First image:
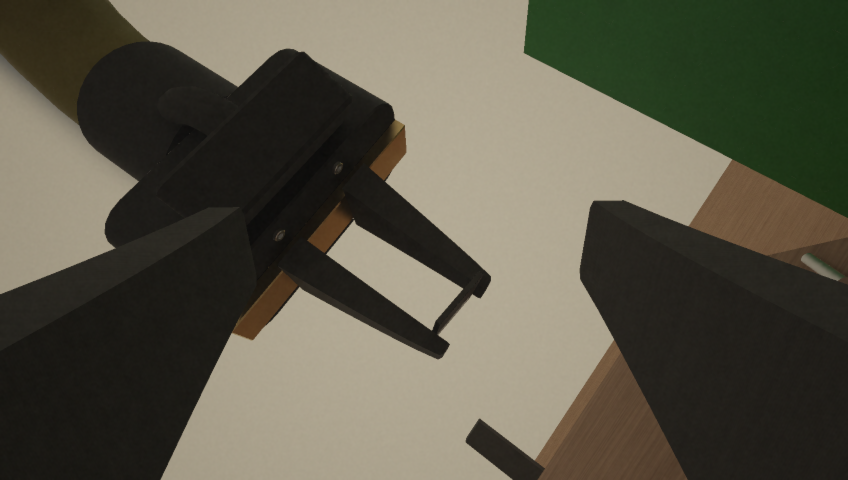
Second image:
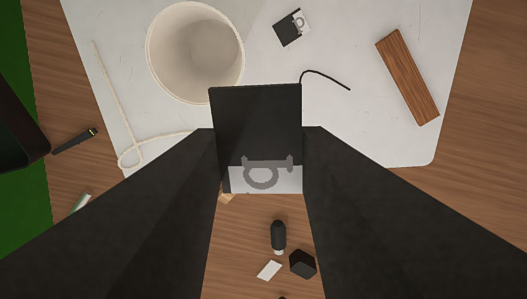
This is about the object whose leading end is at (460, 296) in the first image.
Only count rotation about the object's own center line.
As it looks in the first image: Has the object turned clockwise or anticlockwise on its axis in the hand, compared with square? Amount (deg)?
6° clockwise

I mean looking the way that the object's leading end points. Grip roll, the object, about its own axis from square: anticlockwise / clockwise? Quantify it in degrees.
6° anticlockwise

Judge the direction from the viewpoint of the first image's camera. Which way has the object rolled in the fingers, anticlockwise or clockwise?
clockwise
